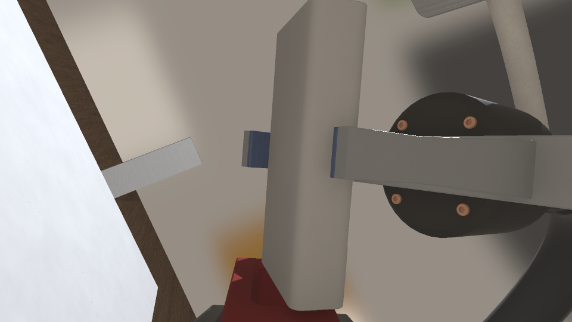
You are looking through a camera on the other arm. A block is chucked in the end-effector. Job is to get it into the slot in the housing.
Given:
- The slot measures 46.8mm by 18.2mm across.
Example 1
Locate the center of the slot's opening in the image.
(281, 280)
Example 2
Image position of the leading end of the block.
(296, 280)
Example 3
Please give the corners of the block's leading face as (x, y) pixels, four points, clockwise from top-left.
(260, 260), (301, 259), (346, 308), (290, 311)
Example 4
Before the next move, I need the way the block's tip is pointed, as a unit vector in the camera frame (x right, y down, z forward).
[-0.07, 1.00, 0.06]
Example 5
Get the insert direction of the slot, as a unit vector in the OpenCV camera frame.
[-0.07, 1.00, 0.01]
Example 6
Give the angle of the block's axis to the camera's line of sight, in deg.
69.5 deg
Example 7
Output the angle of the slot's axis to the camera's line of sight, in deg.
72.3 deg
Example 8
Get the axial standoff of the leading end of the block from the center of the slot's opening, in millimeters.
3.7 mm
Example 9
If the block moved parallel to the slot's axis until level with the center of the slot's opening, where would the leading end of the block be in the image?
(296, 291)
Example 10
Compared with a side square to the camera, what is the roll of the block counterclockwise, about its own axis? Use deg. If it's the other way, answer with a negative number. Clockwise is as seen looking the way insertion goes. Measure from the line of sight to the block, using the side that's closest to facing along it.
18.1
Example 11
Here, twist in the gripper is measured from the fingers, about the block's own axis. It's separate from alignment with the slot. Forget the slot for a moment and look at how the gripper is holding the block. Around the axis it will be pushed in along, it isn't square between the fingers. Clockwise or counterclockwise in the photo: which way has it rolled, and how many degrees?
clockwise, 18.7 degrees
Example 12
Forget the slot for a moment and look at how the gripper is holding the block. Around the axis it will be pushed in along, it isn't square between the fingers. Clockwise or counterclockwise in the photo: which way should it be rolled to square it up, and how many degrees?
counterclockwise, 18.7 degrees
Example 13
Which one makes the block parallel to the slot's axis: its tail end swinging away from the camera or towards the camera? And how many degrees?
Away, 2.9 deg
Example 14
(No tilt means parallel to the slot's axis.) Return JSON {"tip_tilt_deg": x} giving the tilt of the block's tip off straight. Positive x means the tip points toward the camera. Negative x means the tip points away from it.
{"tip_tilt_deg": -2.9}
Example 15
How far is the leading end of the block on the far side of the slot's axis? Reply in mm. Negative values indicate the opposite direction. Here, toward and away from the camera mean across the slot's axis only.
-10.6
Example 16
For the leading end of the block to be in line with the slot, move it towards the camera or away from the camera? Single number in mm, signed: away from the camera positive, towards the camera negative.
10.6
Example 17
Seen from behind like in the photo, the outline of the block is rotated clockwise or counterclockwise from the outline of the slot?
counterclockwise
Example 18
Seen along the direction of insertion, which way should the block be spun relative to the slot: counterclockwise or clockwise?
It should be spun clockwise.
